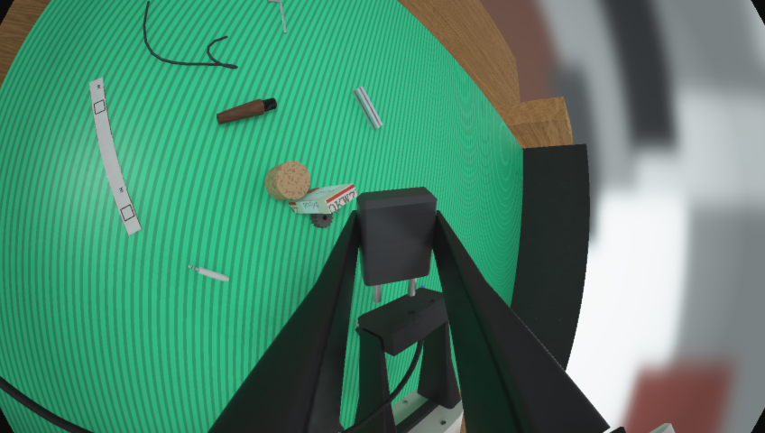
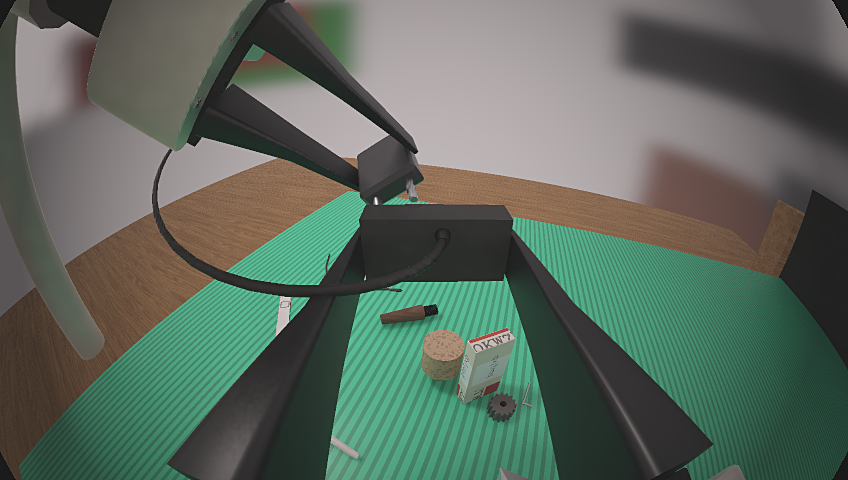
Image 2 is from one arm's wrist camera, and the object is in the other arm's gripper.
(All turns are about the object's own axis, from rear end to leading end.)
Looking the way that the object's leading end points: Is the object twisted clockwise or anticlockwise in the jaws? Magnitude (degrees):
Anticlockwise, 15 degrees

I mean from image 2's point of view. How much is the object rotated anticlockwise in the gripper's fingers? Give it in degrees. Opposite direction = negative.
-15

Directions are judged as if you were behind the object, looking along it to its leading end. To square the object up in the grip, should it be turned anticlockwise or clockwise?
Clockwise

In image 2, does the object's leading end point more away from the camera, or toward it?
Toward

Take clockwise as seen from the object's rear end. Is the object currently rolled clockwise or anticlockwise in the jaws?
Anticlockwise
